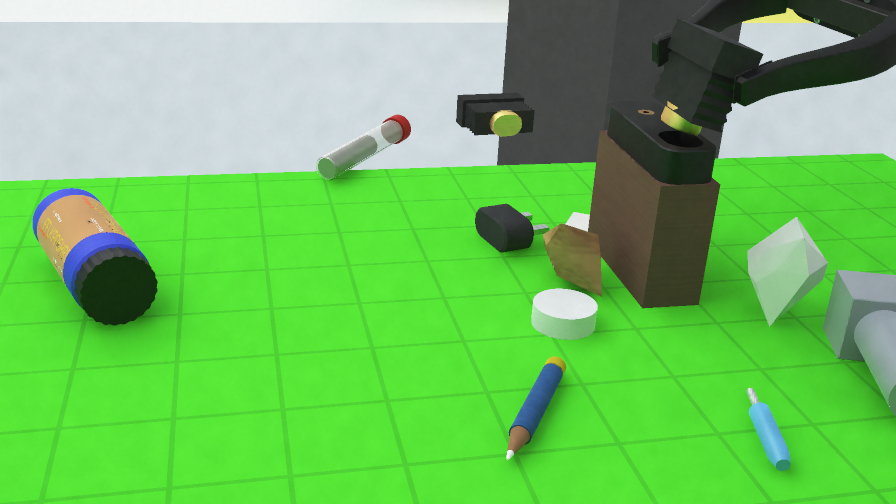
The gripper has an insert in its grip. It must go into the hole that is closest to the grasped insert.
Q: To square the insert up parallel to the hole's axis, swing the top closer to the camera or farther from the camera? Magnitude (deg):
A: closer, 8°

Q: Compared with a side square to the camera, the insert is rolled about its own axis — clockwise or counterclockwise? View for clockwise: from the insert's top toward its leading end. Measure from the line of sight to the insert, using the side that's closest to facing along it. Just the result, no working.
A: counterclockwise

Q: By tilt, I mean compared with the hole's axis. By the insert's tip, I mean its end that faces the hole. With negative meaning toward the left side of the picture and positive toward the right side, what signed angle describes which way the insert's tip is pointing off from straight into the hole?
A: -15°

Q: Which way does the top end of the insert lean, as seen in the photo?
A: Right

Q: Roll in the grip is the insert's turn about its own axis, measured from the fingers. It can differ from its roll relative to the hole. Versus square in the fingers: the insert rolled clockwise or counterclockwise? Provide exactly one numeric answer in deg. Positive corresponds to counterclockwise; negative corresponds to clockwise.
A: -19

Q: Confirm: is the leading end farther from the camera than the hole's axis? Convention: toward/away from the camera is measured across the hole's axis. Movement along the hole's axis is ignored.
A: yes

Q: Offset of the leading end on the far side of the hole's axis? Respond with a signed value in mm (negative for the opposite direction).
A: 10.2

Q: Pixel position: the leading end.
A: [678, 126]

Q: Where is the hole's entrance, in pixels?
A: [680, 138]

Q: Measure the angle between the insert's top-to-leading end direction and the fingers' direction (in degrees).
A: 60°

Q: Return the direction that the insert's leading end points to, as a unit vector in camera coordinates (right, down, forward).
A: [-0.32, 0.88, 0.34]

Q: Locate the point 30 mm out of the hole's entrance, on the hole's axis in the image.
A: [688, 87]

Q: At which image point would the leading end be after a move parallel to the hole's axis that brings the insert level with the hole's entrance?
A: [677, 133]

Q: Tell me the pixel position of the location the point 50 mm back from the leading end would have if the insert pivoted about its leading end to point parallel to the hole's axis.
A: [692, 40]
